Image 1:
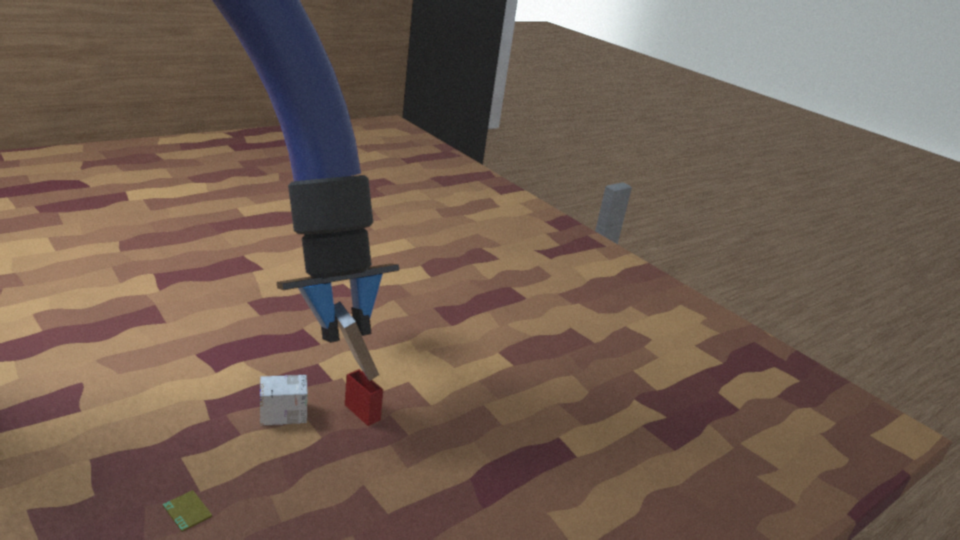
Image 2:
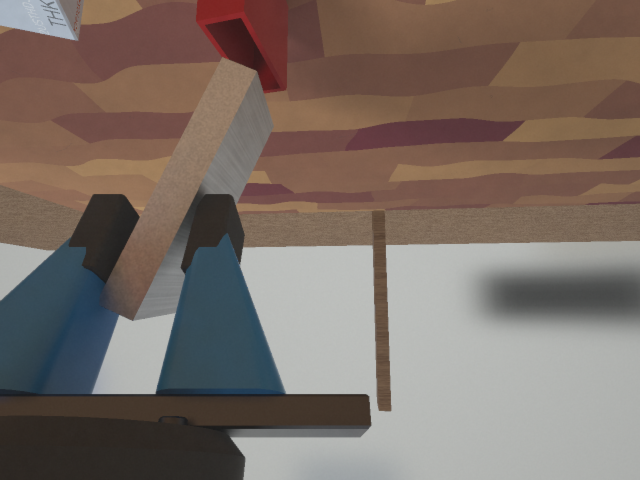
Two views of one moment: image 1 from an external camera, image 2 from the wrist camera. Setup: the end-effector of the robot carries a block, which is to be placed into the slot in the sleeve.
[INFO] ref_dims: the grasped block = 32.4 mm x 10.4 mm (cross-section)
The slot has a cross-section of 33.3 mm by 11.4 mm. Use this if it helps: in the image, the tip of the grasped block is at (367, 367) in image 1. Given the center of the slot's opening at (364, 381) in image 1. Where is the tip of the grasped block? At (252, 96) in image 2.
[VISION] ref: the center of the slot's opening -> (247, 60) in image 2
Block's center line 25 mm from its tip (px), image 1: (359, 349)
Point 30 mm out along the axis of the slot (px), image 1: (366, 355)
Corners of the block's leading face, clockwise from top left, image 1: (355, 359), (364, 353), (379, 375), (369, 381)
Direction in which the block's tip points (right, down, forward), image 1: [0.19, 0.72, 0.66]
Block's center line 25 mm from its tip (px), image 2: (217, 165)
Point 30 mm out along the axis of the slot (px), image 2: (244, 145)
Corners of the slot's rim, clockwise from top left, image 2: (204, 24), (240, 17), (280, 88), (252, 92)
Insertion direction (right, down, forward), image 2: [0.00, -0.98, 0.18]
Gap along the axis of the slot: 0.0143 m
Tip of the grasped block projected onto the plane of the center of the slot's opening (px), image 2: (253, 56)
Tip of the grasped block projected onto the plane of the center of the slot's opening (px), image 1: (366, 379)
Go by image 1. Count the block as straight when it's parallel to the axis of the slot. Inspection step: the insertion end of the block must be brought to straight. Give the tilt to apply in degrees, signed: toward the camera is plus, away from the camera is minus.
13°
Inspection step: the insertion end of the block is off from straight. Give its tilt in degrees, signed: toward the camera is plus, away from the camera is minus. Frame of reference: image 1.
-13°
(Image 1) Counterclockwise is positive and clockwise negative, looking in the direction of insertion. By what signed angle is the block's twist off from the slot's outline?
-13°
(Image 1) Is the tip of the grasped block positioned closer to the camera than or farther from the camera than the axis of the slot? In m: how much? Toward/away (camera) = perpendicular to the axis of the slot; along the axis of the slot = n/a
0.0029 m farther
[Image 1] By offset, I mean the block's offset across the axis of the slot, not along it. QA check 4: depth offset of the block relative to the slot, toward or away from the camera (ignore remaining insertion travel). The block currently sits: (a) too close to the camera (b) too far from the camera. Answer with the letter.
b
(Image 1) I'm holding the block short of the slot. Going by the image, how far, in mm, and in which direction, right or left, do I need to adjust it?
1.2 mm, left
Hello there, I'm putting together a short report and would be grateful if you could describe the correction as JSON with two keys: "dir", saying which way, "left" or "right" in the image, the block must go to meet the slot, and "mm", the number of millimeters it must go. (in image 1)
{"dir": "left", "mm": 1.2}
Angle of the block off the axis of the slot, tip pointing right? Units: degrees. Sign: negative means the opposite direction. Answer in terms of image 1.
20
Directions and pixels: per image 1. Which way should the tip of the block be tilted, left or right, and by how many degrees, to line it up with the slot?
Left, 20 degrees
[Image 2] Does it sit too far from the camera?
No.
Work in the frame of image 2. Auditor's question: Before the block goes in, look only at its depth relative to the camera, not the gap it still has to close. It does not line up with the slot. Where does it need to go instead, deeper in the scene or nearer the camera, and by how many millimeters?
Deeper in the scene, 2.5 mm
